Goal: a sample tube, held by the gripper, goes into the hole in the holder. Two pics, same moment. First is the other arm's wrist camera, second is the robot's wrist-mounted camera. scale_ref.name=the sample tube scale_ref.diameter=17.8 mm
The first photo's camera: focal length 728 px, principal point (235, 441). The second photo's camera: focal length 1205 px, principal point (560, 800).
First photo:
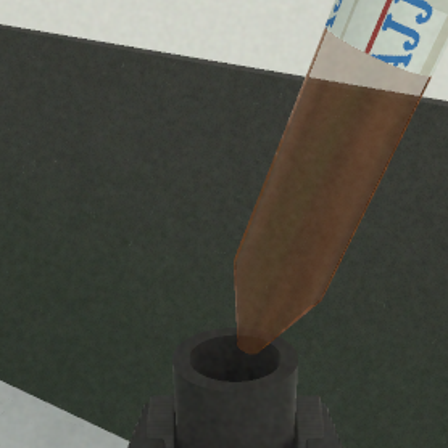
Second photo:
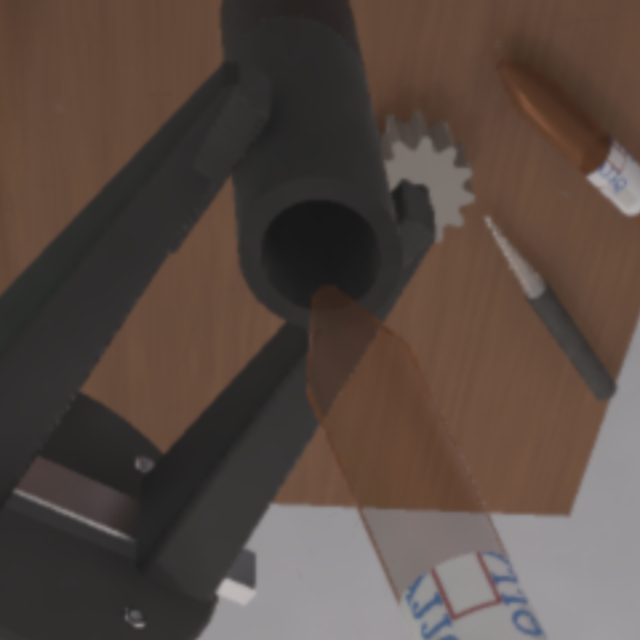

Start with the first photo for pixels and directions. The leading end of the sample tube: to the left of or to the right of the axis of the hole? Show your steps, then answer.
Leading end at (248, 347), hole at (235, 357)
Gap along the axis ≈ 4.1 mm
Pushed straight in, it lands at (247, 365)
Its miss has a component of 12.8 px to the right
Scale that way ≈ 4.95 px/mm
Offset = 12.8 / 4.95 = 2.6 mm
Answer: right
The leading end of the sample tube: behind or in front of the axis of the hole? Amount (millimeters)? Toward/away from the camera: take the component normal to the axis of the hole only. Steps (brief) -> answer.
The first photo: leading end at (248, 347), hole at (235, 357)
The second photo: leading end at (325, 296), hole at (321, 257)
Let g be the gap along the axis, d the offset away from the first photo's camera, and s the offset to the right in the first photo
s ≈ 2.6 mm
In the first photo it looks 1.9 mm out along the axis: 0.86 g + 0.5 d - 0.01 s = 1.9
In the second photo it looks 5.7 mm out along the axis: 0.52 g - 0.64 d + 0.57 s = 5.7
Solving: g = 4.1 mm, d = -3.2 mm
Answer: 3.2 mm in front
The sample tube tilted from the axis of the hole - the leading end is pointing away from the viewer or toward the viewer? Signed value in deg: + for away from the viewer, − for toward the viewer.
3
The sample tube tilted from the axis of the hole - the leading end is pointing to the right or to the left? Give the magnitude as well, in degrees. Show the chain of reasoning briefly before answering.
Leading end at (248, 347)
50 mm back along its center line: (361, 91)
If it were straight, that would be at (251, 66)
The difference has a component of 109.9 px to the right
At about 6.42 px/mm, that's 109.9 / 6.42 = 17.1 mm
Its rear end leans asin(17.1 / 50) = 20° that way, so its leading end points to the left
Answer: 20° left
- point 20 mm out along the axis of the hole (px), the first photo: (235, 264)
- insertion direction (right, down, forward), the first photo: [0.00, 0.80, 0.60]
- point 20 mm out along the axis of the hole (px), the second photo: (332, 333)
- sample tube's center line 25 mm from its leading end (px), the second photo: (381, 420)
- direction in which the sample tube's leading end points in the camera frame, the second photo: [-0.40, -0.88, 0.27]
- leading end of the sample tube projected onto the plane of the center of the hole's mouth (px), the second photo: (323, 281)
